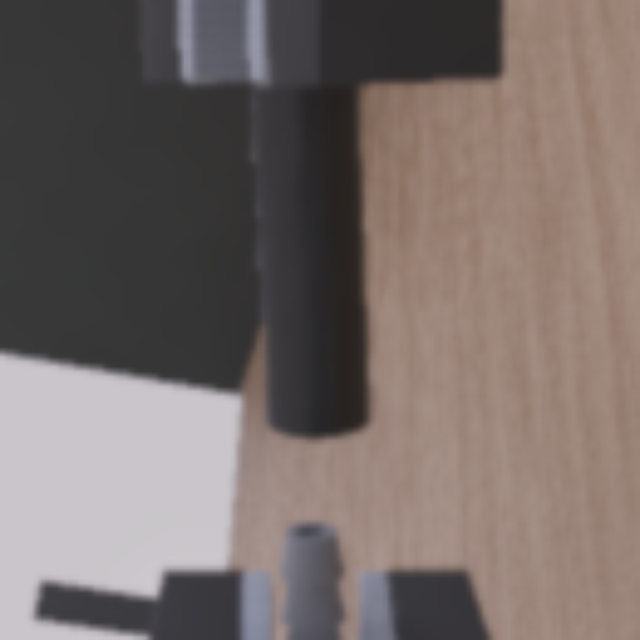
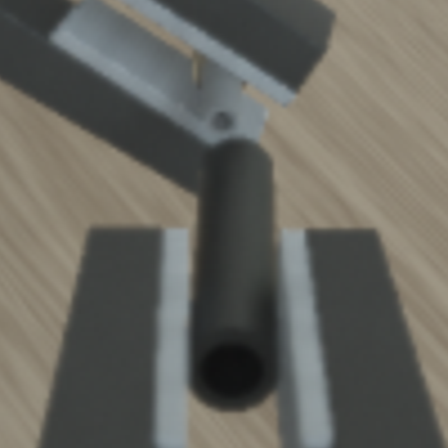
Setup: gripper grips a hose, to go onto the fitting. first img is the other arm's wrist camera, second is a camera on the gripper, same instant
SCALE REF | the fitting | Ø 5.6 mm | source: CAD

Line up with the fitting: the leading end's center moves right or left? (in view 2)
Left
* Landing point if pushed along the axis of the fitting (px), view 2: (236, 139)
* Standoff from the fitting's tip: 9 mm
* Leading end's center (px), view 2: (237, 169)
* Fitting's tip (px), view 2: (221, 122)
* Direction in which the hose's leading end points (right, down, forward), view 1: [0.05, 0.98, 0.18]
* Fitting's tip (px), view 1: (311, 530)
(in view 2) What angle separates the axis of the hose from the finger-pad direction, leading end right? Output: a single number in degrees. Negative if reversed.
2
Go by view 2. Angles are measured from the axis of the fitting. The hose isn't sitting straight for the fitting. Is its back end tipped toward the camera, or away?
Toward
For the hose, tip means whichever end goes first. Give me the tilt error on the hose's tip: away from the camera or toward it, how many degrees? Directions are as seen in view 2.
Away from the camera, 2°
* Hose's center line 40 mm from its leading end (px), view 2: (232, 355)
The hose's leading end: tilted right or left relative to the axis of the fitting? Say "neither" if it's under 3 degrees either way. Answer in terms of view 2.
neither
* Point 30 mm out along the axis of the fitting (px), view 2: (221, 242)
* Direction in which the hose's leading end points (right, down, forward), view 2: [0.01, -0.26, 0.97]
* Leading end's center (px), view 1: (319, 423)
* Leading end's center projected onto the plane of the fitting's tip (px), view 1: (321, 518)
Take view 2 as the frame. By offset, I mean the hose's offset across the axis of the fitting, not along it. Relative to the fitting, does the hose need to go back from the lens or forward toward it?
Forward toward the lens, 2 mm.
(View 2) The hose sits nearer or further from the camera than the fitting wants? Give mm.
Further, 2 mm.
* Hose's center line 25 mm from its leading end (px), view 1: (307, 135)
